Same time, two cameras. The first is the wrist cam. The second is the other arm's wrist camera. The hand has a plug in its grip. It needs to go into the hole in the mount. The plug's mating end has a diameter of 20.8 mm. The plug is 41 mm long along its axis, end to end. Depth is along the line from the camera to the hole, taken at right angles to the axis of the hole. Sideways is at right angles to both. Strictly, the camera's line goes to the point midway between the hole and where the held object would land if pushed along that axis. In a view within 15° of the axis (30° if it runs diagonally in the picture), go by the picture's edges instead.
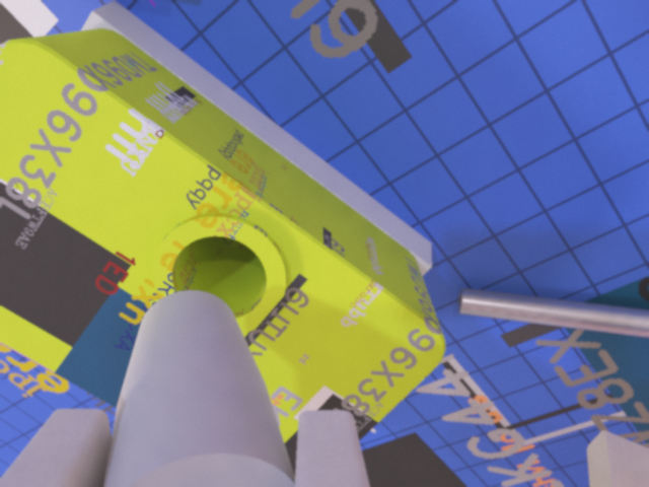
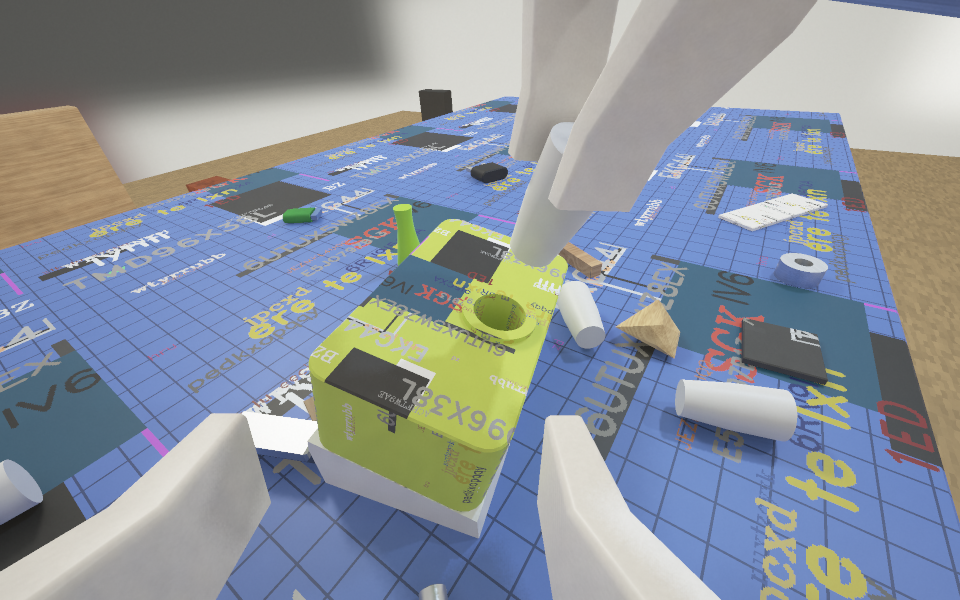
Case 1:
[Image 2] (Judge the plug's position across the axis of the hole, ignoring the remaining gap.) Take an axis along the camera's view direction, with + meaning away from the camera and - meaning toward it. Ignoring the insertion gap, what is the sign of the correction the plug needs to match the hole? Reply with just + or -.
-
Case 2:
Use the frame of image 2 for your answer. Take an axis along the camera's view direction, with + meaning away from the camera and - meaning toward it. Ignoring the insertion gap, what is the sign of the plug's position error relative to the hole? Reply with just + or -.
+
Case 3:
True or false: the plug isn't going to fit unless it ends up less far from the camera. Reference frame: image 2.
True
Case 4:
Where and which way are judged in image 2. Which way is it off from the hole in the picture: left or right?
Right
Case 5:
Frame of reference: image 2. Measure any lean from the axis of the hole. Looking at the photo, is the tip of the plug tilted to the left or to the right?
To the left.
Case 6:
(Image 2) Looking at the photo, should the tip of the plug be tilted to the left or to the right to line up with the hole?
To the right.
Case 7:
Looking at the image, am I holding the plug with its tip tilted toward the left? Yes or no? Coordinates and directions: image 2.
Yes
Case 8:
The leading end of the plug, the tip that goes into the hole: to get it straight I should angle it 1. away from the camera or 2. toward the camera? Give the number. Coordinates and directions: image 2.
2
